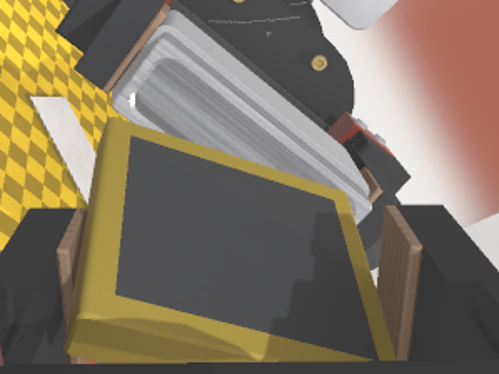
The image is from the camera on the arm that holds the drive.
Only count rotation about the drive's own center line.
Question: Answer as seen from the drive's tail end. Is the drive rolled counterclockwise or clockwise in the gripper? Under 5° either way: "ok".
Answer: Clockwise

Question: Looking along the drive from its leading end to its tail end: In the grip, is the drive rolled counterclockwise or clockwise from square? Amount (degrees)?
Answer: Counterclockwise, 23°

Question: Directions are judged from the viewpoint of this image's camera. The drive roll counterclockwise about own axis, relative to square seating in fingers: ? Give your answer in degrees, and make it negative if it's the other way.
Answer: -23

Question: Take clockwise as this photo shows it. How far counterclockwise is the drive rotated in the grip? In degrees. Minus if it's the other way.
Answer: -23

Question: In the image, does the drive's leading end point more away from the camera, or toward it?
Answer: Away
